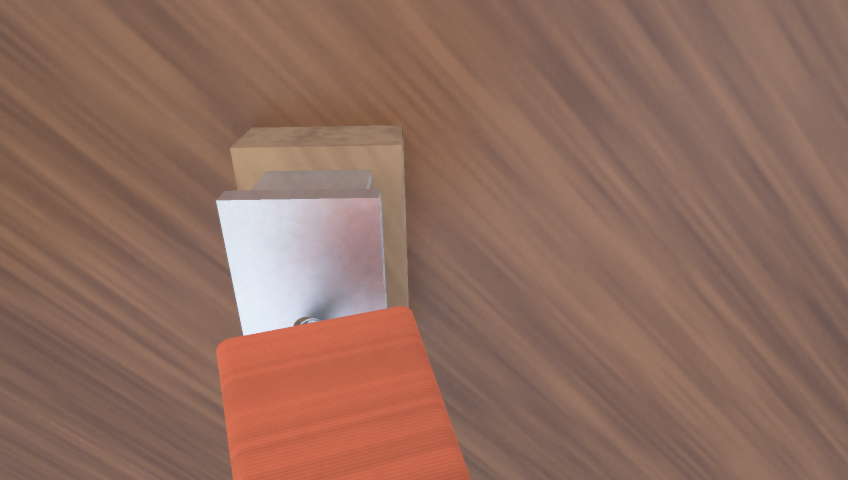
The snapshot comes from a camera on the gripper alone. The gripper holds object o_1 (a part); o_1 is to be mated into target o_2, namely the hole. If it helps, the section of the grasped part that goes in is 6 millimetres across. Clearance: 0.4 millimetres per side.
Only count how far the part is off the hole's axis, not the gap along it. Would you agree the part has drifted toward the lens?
Yes
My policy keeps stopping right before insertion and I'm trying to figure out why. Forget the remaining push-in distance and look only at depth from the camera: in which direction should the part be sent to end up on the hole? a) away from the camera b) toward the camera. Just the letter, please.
a
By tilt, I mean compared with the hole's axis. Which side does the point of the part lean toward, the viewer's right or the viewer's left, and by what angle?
The viewer's left, 16°
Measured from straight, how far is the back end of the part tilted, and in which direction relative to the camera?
7°, toward the camera
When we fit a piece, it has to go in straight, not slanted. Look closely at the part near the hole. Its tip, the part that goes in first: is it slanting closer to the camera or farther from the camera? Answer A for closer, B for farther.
B
